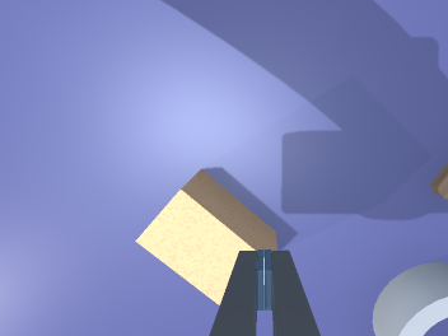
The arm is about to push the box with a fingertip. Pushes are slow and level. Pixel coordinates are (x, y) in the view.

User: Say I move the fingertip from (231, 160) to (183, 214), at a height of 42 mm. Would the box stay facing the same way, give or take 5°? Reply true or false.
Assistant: false
